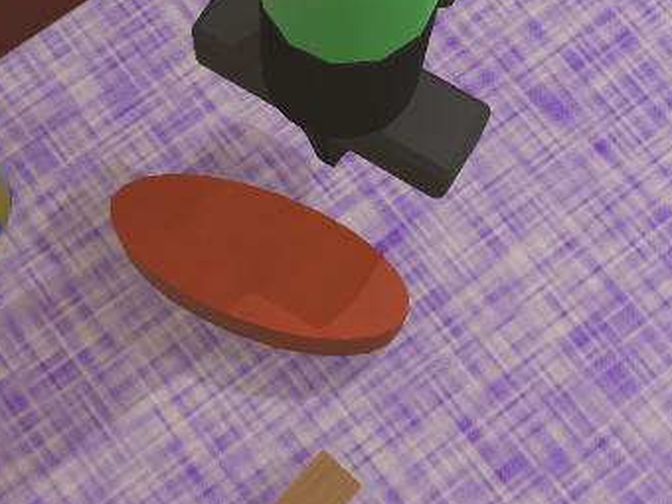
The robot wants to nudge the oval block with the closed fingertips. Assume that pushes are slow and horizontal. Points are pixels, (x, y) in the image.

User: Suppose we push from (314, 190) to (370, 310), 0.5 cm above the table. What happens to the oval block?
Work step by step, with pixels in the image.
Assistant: In the image, it goes mostly down.
The center of mass is at (258, 266). Projected to the push's height, it's at (259, 275).
The push's line passes right of the center of mass.
Pushing down, right of the center of mass, turns it clockwise.
Answer: It slides, and turns clockwise by about 20° (seen from above).
